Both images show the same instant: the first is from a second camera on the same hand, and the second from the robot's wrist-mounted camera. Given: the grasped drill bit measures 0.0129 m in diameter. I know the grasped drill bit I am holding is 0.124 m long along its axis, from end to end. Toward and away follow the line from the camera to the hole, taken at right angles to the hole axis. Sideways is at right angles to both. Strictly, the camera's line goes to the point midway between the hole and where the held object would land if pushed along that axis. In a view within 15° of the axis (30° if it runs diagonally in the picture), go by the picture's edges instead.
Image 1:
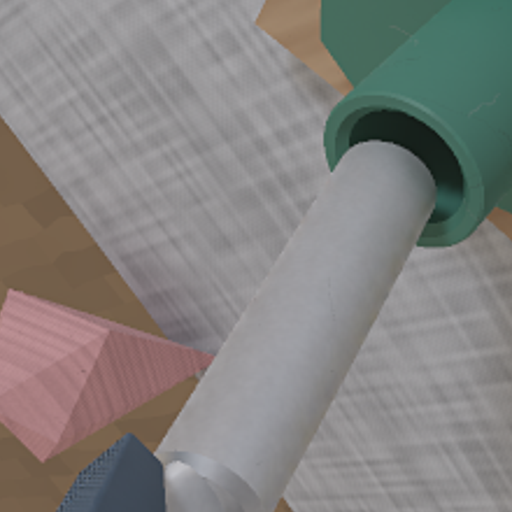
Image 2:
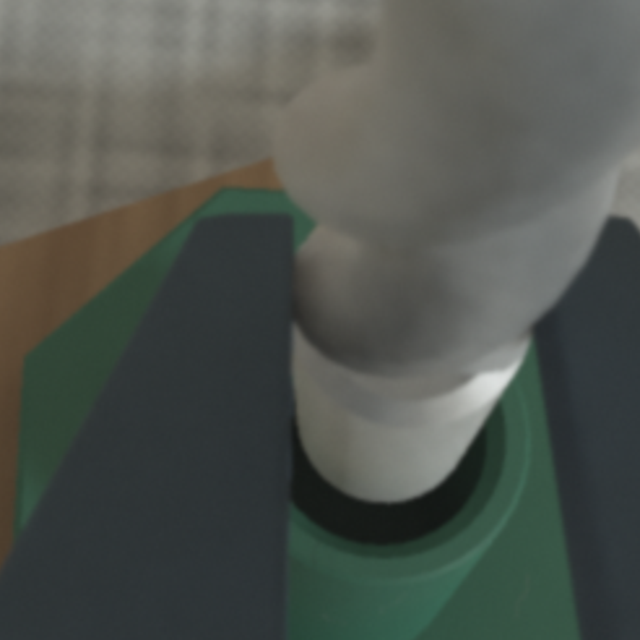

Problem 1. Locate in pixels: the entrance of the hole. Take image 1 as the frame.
[400, 173]
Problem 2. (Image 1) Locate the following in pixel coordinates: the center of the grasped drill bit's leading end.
[390, 179]
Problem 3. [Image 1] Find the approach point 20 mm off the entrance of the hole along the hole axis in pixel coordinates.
[312, 264]
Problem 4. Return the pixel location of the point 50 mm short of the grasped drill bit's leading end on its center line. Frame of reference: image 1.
[224, 464]
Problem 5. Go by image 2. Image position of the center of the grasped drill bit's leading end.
[384, 416]
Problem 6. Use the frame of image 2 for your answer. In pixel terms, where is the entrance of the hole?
[379, 431]
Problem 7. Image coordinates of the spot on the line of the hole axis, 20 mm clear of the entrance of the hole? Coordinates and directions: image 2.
[419, 350]
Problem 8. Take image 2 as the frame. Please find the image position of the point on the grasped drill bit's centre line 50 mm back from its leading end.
[407, 318]
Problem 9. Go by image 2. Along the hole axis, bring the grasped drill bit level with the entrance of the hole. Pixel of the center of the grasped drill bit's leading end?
[381, 421]
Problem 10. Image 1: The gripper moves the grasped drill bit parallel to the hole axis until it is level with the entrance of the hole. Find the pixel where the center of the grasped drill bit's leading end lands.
[395, 173]
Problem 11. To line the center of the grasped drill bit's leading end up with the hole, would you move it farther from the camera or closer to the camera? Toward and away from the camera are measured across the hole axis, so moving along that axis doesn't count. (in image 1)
Closer
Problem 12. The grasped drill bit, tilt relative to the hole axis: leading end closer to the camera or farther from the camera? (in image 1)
Farther
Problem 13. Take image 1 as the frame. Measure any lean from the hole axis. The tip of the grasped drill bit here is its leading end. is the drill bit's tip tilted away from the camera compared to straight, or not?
yes
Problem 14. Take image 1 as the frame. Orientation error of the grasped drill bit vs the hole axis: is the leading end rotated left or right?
Left
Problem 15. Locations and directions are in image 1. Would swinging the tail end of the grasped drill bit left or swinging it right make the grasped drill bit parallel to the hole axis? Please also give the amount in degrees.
Left, 9 deg
